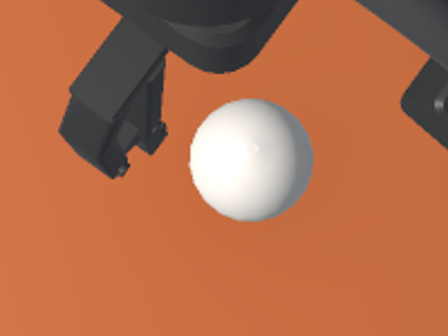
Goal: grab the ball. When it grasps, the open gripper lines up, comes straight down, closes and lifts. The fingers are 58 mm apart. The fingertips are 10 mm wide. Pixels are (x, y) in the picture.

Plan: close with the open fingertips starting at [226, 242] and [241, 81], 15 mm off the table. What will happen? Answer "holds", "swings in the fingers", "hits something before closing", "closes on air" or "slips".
holds
